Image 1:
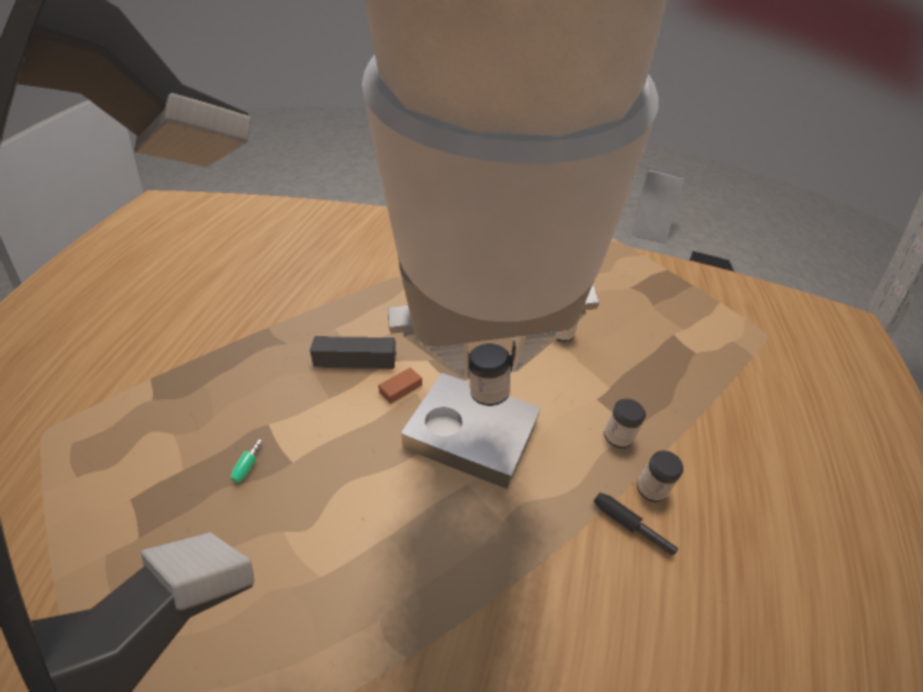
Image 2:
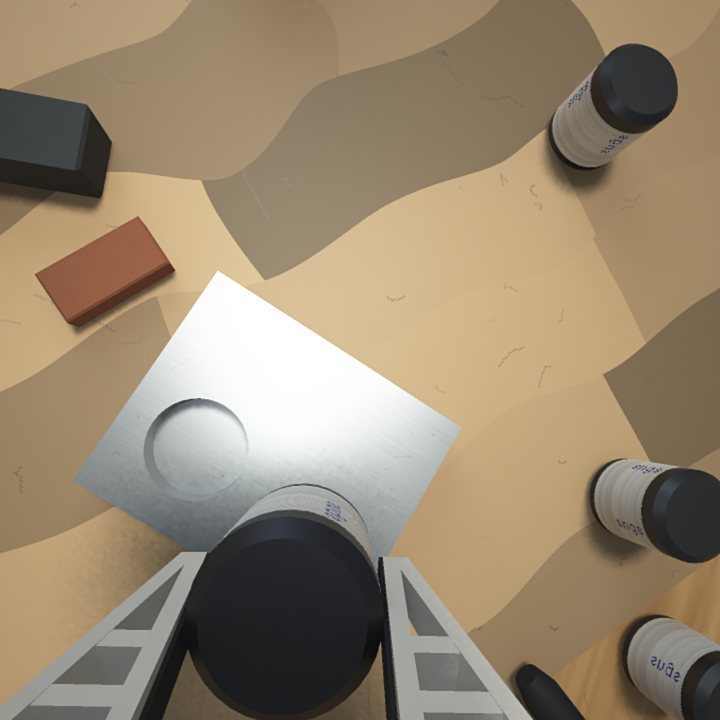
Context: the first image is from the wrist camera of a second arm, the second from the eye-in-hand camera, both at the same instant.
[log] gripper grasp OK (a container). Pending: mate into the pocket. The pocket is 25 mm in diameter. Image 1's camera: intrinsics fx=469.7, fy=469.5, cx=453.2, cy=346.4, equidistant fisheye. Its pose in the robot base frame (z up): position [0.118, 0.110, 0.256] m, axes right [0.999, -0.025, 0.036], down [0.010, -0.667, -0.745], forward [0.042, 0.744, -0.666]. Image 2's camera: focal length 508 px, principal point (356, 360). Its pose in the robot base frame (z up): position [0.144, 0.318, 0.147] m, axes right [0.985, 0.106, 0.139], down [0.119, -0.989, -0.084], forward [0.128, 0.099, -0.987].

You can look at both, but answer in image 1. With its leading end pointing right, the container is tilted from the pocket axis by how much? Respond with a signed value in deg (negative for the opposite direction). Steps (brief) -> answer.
Leading end at (490, 393)
30 mm back along its center line: (489, 355)
If it were straight, that would be at (495, 355)
The difference has a component of 6.2 px left
At about 1.86 px/mm, that's 6.2 / 1.86 = 3.3 mm
Its back end leans asin(3.3 / 30) = 6° that way, so its leading end points right
Answer: 6

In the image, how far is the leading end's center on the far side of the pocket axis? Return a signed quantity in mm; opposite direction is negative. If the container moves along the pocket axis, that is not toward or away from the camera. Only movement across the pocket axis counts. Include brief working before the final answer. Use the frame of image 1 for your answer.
Leading end at (490, 393), pocket at (443, 421)
Gap along the axis ≈ 39.5 mm
Pushed straight in, it lands at (484, 434)
Its miss has a component of 10.3 px to the near side
Scale that way ≈ 1.2 px/mm
Offset = 10.3 / 1.2 = 8.6 mm
Answer: -8.6

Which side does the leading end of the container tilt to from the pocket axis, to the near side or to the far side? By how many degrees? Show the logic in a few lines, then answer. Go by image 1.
If it were straight, the container would be seen about 43° from end-on
It's seen about 42° from end-on
Its back end leans 43 - 42 = 1° to the near side, so its leading end points to the far side
Answer: far side, 1 degree

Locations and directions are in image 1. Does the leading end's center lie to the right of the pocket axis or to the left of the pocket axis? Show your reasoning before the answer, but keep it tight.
Leading end at (490, 393), pocket at (443, 421)
Gap along the axis ≈ 39.5 mm
Pushed straight in, it lands at (484, 434)
Its miss has a component of 42.0 px right
Scale that way ≈ 1.54 px/mm
Offset = 42.0 / 1.54 = 27.3 mm
Answer: right
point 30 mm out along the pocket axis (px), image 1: (444, 390)
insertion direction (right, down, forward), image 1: [-0.04, 0.74, 0.67]
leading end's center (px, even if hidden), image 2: (303, 550)
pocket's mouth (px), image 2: (196, 449)
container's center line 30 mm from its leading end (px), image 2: (283, 623)
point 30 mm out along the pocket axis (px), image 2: (169, 463)
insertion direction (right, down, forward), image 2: [-0.14, 0.08, 0.99]
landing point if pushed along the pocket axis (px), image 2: (297, 505)
